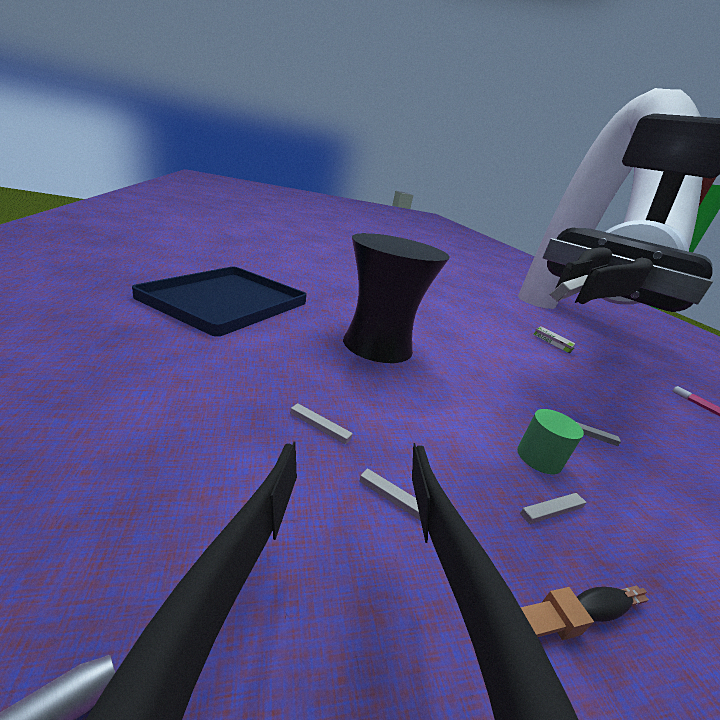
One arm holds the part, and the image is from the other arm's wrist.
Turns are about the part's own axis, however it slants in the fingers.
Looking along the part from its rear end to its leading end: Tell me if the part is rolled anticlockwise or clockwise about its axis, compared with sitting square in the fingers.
anticlockwise
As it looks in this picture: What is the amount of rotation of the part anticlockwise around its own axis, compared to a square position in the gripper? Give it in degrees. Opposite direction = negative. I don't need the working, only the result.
-24
